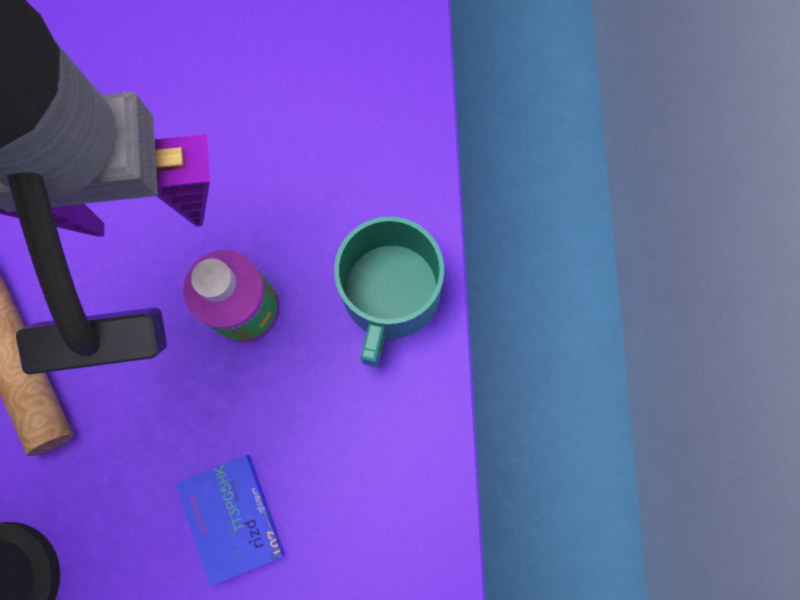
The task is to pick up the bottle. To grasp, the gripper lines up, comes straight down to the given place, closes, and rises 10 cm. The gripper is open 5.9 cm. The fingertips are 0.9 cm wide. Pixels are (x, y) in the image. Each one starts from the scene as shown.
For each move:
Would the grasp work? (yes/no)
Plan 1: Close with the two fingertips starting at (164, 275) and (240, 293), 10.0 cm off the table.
yes
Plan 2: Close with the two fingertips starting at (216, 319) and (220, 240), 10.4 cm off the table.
yes
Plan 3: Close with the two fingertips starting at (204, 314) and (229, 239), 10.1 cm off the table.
yes
